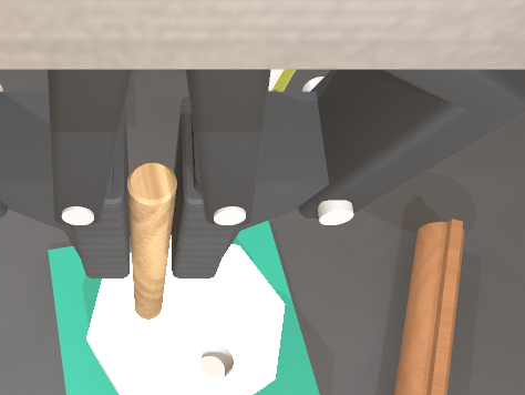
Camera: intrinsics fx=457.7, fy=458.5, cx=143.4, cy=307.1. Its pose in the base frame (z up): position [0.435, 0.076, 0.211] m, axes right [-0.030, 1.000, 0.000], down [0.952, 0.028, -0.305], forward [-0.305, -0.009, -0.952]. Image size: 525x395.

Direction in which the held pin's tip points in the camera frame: [0.00, 0.31, 0.95]
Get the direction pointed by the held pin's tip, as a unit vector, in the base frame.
[0.00, 0.00, -1.00]
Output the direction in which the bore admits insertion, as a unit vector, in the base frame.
[0.00, 0.00, -1.00]
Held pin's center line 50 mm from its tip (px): (150, 234)
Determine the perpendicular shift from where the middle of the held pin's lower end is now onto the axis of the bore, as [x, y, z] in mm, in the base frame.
[14.7, 22.9, 0.0]
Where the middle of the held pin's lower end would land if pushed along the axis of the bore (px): (148, 316)
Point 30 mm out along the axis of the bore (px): (234, 339)
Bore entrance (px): (217, 361)
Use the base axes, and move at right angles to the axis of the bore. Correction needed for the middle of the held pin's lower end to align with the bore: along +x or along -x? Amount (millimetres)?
+x, 14.7 mm
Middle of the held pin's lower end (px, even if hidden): (148, 307)
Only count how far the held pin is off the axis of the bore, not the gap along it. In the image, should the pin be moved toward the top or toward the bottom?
Bottom
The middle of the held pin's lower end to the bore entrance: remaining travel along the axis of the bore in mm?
Can't tell exactly from nearly end-on: about 6 to 22 mm. A side view would settle it.
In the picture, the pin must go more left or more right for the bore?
More right
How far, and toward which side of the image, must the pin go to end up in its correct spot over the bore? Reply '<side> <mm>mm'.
right 22.5mm
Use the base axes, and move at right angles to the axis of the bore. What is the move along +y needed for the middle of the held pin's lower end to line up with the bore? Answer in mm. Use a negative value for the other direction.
22.9
